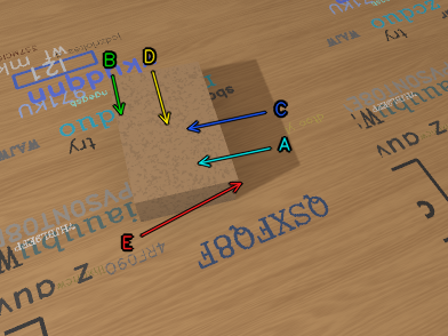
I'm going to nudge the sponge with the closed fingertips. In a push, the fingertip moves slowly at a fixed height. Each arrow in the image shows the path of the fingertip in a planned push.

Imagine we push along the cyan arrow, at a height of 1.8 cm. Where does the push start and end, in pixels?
From (269, 148) to (199, 163)

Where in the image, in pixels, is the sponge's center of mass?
(170, 138)

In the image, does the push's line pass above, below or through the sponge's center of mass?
Below it

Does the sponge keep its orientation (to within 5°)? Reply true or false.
false
